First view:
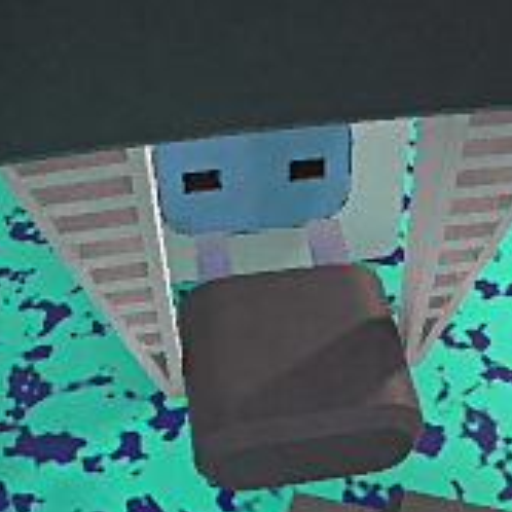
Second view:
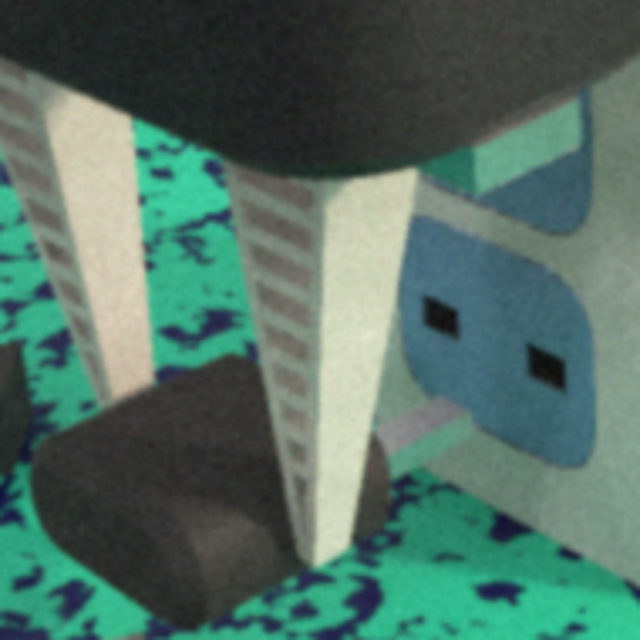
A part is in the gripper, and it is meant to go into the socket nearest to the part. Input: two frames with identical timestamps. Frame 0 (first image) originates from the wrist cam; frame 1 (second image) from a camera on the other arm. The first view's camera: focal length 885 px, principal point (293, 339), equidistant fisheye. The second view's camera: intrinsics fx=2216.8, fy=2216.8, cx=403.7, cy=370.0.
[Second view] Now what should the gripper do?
It's lined up and straight, so guide it straight in.
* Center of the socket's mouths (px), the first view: (254, 175)
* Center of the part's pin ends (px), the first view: (266, 231)
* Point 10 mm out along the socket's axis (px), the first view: (261, 207)
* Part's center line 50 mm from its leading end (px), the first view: (310, 447)
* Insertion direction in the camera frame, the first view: [-0.16, -0.76, 0.62]
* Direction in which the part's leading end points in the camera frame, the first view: [-0.16, -0.76, 0.63]
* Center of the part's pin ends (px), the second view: (404, 387)
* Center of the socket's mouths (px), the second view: (492, 342)
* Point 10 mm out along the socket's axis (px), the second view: (442, 367)
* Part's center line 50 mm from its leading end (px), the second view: (116, 533)
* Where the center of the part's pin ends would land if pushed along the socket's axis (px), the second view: (492, 342)
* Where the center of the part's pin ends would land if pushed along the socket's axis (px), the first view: (254, 175)
